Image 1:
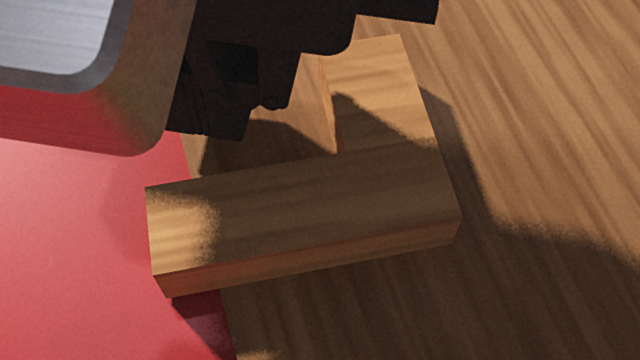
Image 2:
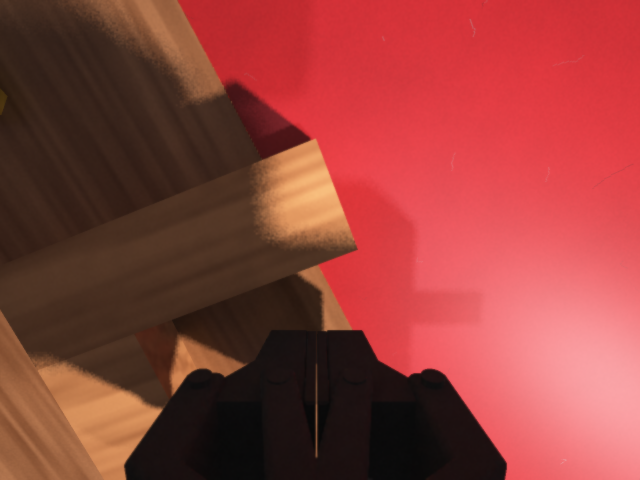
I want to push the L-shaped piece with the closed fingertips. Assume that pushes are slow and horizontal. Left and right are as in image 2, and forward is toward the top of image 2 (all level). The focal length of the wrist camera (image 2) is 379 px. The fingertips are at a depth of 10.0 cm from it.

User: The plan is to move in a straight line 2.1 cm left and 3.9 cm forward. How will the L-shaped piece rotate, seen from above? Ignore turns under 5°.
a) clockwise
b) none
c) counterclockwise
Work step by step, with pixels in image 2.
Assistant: The push goes from (316, 367) to (231, 224).
In image 2, it goes mostly up.
The center of mass is at (167, 301).
The push's line passes right of the center of mass.
Pushing up, right of the center of mass, turns it counterclockwise.
Answer: c

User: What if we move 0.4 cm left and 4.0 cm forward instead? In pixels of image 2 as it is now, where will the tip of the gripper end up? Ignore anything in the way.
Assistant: (299, 217)

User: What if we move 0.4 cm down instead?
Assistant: (316, 360)

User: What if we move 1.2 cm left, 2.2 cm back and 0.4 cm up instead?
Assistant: (272, 450)
